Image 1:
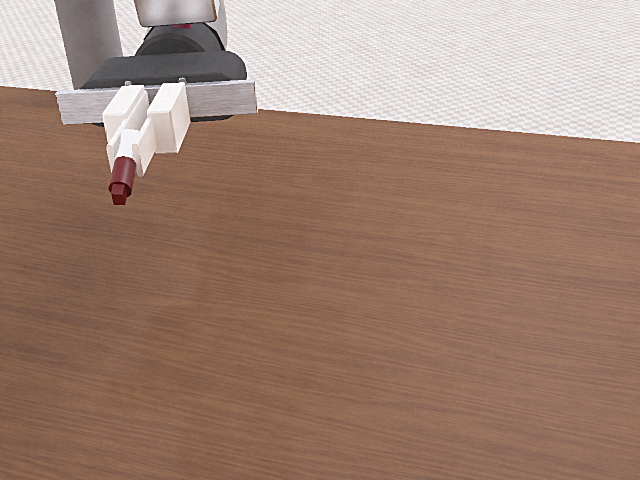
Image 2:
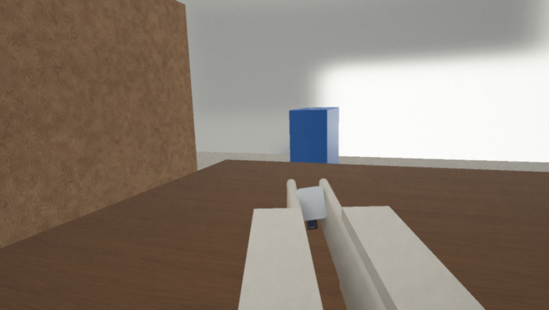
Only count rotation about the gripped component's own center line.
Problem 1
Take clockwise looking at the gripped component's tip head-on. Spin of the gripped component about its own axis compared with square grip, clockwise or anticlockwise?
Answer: Clockwise

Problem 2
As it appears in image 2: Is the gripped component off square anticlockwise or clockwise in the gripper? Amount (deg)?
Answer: Anticlockwise, 6 deg
